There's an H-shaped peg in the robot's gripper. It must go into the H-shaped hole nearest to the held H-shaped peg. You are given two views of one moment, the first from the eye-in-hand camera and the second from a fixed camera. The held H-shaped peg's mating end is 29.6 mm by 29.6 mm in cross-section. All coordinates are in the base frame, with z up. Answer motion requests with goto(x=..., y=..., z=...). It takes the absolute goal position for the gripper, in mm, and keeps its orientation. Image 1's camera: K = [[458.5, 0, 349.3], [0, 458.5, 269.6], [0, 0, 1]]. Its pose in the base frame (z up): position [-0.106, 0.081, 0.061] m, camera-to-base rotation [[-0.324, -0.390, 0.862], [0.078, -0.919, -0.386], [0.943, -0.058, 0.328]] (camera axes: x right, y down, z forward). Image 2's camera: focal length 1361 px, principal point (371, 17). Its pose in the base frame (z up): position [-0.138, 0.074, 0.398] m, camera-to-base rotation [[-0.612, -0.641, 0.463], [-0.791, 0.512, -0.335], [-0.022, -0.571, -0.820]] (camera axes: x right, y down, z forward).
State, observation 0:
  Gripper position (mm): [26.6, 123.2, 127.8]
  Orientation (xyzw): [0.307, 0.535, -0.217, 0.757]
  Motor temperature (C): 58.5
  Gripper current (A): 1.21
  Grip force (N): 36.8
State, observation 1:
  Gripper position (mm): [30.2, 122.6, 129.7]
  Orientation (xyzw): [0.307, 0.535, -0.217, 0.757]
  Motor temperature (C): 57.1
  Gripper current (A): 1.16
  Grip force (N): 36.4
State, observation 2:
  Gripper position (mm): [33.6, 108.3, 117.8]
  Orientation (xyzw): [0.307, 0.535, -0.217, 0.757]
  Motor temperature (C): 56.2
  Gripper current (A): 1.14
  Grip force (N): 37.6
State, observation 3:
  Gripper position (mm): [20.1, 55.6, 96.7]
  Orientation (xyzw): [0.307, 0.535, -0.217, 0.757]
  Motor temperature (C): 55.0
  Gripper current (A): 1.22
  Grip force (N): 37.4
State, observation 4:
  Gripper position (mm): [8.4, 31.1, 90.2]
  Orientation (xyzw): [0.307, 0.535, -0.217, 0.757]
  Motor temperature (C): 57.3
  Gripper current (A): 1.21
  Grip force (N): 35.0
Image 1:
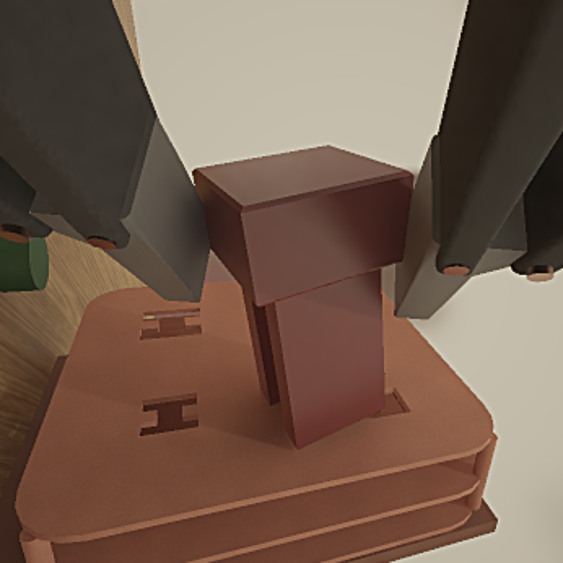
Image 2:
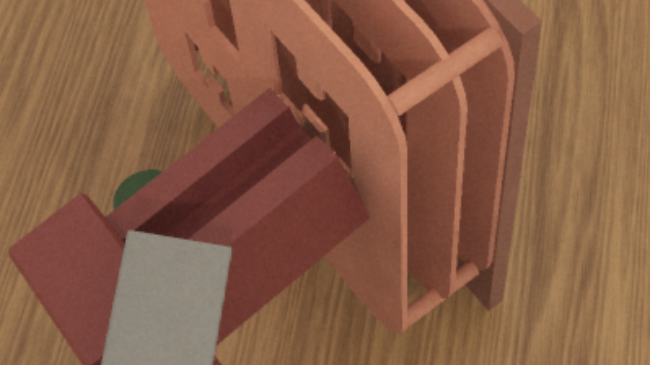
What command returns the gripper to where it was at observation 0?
goto(x=26.6, y=123.2, z=127.8)

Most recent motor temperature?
57.3 C
